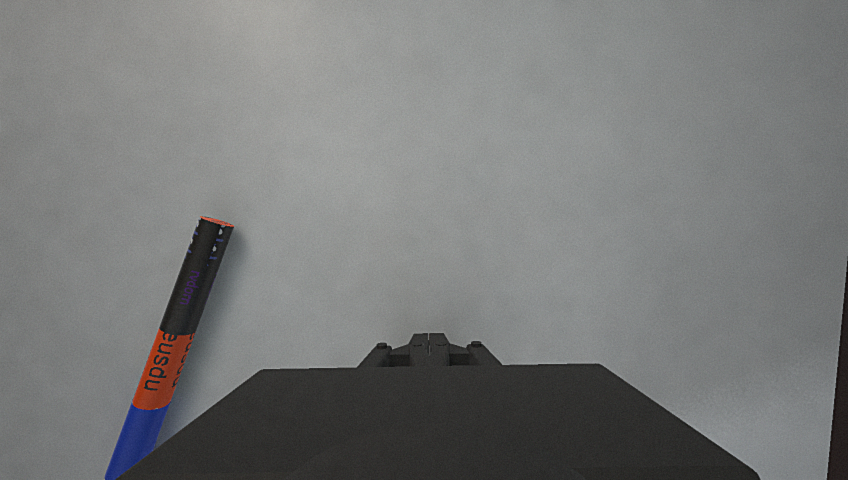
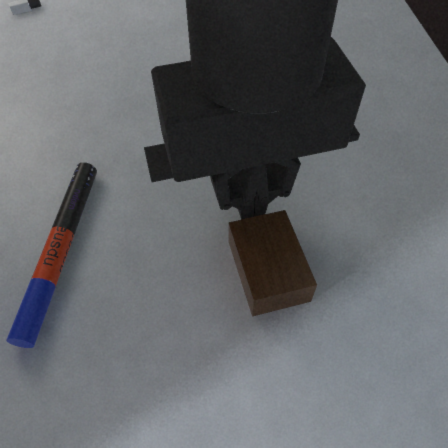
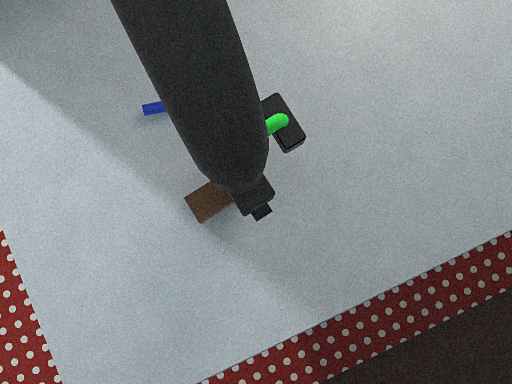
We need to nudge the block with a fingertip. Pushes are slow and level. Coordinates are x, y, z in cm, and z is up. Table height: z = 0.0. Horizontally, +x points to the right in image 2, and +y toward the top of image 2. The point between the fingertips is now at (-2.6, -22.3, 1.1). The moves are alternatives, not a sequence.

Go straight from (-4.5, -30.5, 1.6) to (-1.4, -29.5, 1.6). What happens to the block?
It slides, and turns counterclockwise by about 30° (seen from above).

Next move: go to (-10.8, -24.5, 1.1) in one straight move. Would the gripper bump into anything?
No

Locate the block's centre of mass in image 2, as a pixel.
(269, 261)

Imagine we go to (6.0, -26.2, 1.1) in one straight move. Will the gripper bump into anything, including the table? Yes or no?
Yes

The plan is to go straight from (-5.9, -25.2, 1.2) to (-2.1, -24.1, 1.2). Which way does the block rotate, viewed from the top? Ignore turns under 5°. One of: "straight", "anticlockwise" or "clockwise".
clockwise
